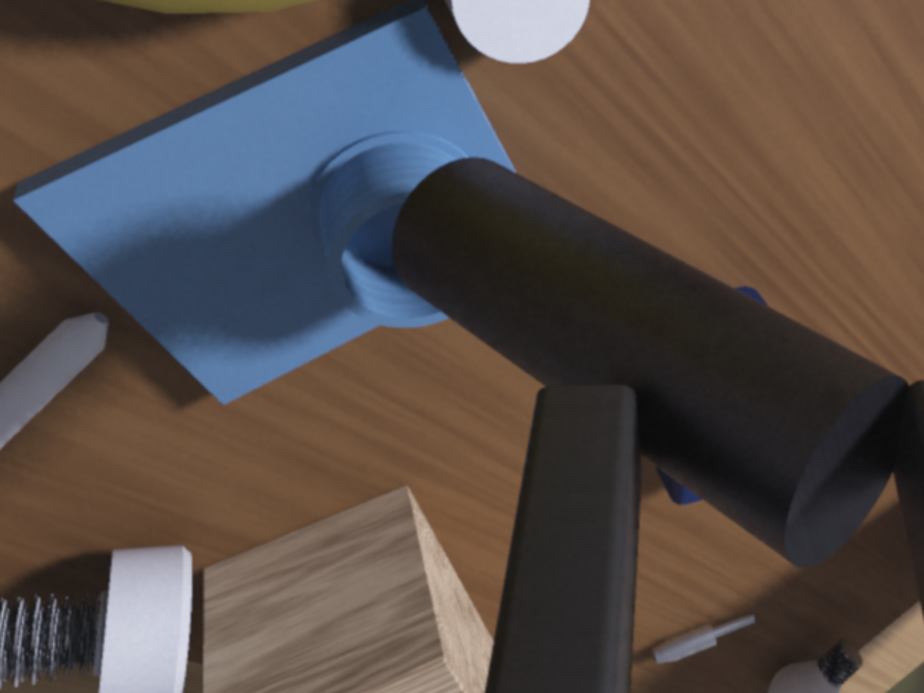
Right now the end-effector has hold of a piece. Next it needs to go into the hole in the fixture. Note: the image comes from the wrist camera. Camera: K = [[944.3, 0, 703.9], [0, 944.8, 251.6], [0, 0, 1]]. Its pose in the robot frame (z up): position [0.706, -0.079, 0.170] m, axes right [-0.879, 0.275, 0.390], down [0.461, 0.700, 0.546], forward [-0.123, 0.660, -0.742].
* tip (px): (460, 229)
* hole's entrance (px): (416, 262)
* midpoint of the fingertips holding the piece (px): (768, 423)
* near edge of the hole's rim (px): (396, 205)
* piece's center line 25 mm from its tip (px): (547, 283)
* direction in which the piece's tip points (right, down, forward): [-0.73, -0.37, 0.57]
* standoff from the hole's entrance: 15.9 mm
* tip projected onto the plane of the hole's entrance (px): (444, 186)
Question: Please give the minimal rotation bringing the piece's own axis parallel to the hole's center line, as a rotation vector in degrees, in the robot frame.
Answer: [5, 24, 0]
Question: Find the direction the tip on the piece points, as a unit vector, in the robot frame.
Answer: [0.40, -0.09, -0.91]
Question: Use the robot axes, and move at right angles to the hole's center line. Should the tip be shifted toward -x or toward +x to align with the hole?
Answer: +x
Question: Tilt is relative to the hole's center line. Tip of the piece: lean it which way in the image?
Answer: Right
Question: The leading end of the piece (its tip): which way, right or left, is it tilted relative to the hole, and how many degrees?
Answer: Left, 24°
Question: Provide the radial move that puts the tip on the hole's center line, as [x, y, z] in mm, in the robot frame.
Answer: [12.6, 12.8, 0.0]
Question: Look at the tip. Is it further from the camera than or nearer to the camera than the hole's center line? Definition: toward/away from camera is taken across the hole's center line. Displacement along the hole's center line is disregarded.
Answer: nearer
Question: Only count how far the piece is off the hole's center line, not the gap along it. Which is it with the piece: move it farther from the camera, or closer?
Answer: Move it farther from the camera, 15.1 mm.
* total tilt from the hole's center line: 24°
